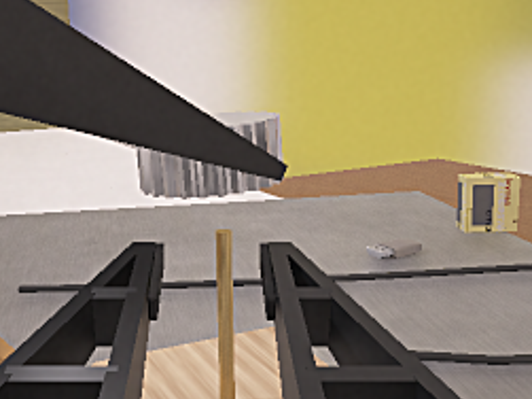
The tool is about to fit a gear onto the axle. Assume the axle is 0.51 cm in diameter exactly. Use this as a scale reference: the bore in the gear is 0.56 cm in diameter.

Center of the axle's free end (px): [223, 231]
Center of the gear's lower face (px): [212, 182]
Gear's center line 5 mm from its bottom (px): [210, 166]
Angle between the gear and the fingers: 61 deg
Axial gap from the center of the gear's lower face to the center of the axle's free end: 16.1 mm
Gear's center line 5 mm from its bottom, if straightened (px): [211, 166]
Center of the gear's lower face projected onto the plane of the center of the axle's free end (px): [213, 232]
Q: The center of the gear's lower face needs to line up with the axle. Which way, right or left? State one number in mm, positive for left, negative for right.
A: -3.1
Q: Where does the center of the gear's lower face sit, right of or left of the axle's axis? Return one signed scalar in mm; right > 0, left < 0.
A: -3.1
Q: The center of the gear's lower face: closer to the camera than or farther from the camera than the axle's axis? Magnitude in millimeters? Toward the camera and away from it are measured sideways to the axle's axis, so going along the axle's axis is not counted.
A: Unclear from this view: somewhere between 4.0 mm closer and 7.0 mm farther. A closer look or another angle would help.
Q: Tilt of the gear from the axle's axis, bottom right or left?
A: Right
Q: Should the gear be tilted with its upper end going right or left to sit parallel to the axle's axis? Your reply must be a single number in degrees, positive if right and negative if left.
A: 4
